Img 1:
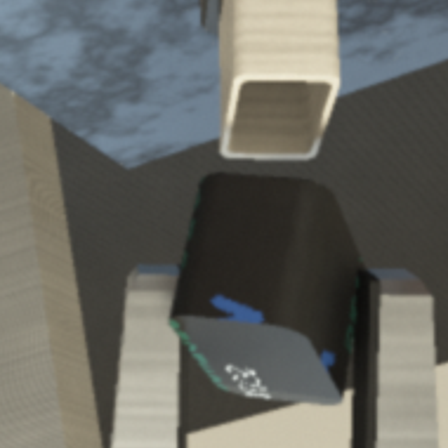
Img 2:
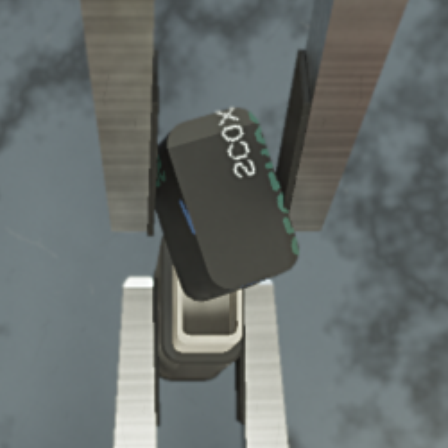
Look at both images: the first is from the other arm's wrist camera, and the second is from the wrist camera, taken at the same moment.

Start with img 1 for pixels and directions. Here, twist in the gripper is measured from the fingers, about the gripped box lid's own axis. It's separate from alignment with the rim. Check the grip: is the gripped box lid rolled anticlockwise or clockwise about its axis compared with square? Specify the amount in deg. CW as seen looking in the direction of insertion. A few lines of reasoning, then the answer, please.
Across its leading end, its midline runs from (222, 219) to (351, 230)
Square in the fingers, that would run from (220, 210) to (351, 238)
So it's rolled about 19° anticlockwise
Answer: Anticlockwise, 19°
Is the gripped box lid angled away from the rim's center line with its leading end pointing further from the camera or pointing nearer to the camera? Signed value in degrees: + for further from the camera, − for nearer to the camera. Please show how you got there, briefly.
Leading end at (285, 224)
10 mm back along its center line: (269, 308)
If it were straight, that would be at (288, 310)
The difference has a component of 1.0 px nearer to the camera
At about 2.73 px/mm, that's 1.0 / 2.73 = 0.4 mm
Its rear end leans asin(0.4 / 10) = 2° that way, so its leading end points further from the camera
Answer: 2
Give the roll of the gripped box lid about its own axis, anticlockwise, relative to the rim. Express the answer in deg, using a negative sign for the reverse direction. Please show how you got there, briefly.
Across its leading end, its midline runs from (222, 219) to (351, 230)
Matched to the rim, that would run from (220, 210) to (351, 238)
So it's rolled about 19° anticlockwise
Answer: 19
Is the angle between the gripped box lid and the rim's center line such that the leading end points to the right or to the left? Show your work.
Leading end at (285, 224)
10 mm back along its center line: (269, 308)
If it were straight, that would be at (288, 310)
The difference has a component of 18.7 px to the left
At about 9.17 px/mm, that's 18.7 / 9.17 = 2.0 mm
Its rear end leans asin(2.0 / 10) = 12° that way, so its leading end points to the right
Answer: Right
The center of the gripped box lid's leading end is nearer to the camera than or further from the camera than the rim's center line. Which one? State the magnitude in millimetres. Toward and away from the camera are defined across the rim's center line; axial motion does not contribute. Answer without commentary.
Further, 8.8 mm
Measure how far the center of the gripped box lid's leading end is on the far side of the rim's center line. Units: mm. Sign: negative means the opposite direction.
8.8
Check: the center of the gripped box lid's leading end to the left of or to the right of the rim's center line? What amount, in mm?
Right, 0.6 mm
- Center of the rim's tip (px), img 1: (277, 119)
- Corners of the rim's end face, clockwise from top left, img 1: (235, 73), (342, 75), (314, 159), (219, 157)
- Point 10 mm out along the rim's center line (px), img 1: (279, 204)
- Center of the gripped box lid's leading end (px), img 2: (203, 218)
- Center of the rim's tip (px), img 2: (209, 279)
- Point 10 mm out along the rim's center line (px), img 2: (214, 270)
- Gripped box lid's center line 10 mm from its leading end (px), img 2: (221, 206)
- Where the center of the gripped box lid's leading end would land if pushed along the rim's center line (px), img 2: (199, 229)
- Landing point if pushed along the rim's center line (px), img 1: (283, 151)
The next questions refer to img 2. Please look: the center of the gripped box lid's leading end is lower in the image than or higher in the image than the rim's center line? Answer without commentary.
Higher
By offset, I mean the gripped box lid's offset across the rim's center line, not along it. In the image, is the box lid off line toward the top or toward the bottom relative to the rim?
Toward the top
